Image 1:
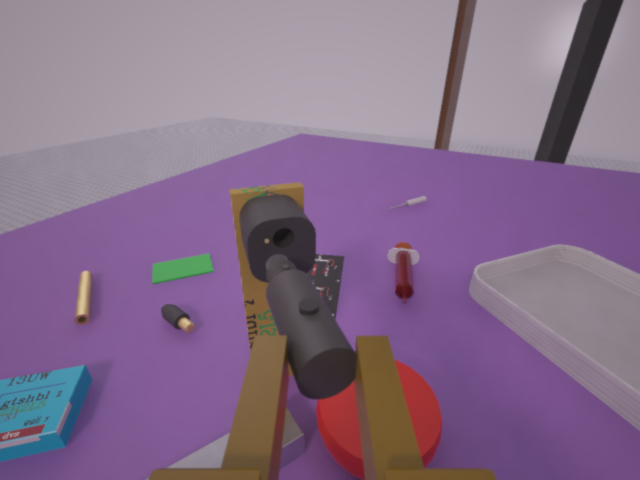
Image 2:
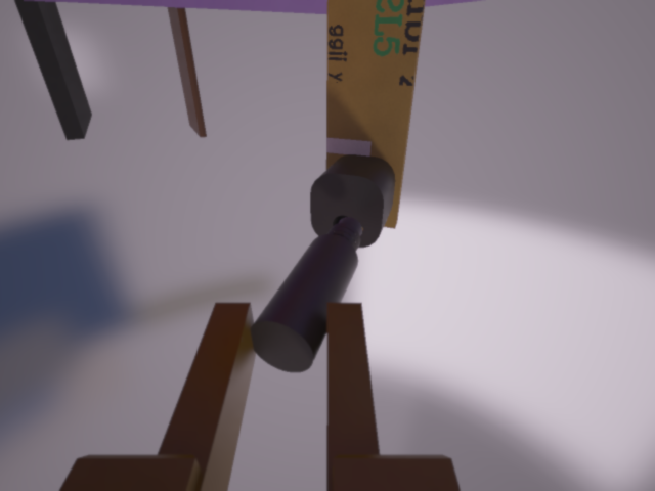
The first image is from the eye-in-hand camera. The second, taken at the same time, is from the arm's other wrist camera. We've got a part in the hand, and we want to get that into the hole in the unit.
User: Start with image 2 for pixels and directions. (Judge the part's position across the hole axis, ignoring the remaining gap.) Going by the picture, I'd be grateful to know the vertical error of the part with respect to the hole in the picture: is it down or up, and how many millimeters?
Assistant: Up, 6.1 mm
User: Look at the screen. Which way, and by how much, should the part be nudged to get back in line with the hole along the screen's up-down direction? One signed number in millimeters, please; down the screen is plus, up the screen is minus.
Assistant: +6.1 mm
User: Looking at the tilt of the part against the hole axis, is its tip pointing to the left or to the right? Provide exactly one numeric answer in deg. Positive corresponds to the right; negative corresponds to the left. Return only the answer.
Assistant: 1
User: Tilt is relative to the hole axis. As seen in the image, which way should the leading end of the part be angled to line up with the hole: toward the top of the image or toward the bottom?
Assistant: bottom
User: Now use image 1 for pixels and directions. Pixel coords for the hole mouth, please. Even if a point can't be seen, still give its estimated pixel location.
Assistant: (283, 238)
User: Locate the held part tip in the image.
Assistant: (277, 264)
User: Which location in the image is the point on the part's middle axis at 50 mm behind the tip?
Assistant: (311, 337)
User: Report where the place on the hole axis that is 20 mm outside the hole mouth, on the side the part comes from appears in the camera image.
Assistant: (294, 259)
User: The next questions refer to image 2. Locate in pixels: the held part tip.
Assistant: (350, 227)
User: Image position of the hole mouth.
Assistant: (343, 226)
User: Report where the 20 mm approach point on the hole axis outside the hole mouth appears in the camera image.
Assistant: (329, 247)
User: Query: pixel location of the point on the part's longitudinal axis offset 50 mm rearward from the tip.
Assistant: (303, 307)
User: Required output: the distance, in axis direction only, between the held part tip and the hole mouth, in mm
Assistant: 12.0 mm
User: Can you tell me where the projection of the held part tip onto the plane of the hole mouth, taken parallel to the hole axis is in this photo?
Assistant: (357, 216)
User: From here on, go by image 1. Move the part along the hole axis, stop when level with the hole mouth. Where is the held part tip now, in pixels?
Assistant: (271, 251)
